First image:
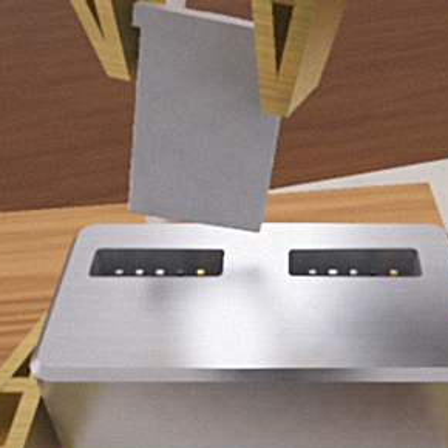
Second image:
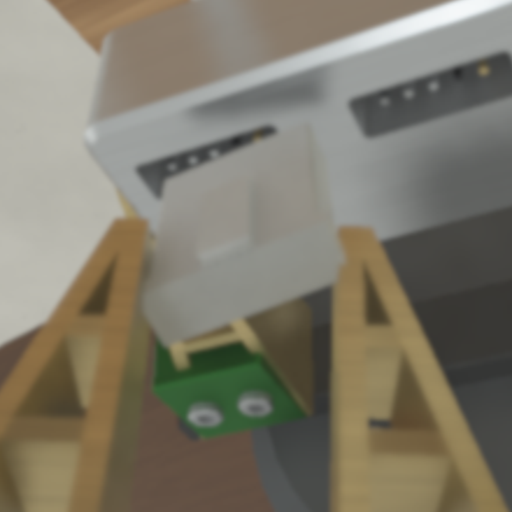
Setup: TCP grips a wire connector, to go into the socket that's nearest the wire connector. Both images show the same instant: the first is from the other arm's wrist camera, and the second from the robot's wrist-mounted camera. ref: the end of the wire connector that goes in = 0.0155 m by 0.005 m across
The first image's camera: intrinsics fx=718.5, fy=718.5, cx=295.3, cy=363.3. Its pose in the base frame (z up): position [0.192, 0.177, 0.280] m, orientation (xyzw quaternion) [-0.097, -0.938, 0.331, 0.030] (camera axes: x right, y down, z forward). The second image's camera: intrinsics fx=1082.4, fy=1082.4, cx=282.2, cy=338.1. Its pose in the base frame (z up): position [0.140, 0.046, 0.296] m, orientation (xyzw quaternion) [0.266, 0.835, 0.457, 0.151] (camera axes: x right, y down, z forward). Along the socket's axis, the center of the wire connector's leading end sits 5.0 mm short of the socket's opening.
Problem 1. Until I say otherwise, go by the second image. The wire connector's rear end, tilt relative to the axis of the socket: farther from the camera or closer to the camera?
Closer
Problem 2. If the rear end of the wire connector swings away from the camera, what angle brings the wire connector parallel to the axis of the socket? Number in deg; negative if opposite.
20
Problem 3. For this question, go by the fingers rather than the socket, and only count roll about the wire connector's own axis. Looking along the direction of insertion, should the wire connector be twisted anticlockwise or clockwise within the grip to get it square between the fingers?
clockwise
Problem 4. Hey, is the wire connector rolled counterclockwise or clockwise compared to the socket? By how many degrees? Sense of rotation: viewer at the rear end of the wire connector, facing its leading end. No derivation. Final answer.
0°
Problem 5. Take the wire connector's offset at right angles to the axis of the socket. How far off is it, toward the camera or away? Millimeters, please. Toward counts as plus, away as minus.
+4.4 mm
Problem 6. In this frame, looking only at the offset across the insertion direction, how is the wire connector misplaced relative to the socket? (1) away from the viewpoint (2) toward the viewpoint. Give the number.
2
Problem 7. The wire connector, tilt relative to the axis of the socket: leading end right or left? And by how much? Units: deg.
1° left
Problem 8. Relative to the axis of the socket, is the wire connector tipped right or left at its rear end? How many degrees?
1° right
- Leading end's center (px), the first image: [196, 217]
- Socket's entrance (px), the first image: [158, 262]
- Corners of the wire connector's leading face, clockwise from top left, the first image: [134, 199], [261, 221], [260, 235], [127, 213]
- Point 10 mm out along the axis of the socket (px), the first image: [145, 191]
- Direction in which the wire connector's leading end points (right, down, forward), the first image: [-0.18, 0.85, 0.49]
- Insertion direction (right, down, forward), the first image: [0.00, 0.68, 0.73]
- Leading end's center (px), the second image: [245, 171]
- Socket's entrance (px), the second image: [213, 164]
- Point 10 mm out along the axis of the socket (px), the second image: [206, 236]
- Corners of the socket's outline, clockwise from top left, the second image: [132, 167], [273, 122], [295, 161], [158, 202]
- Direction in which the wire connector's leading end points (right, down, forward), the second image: [-0.02, -0.56, 0.83]
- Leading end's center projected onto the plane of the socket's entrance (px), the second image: [247, 136]
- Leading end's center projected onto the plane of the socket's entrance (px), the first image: [200, 251]
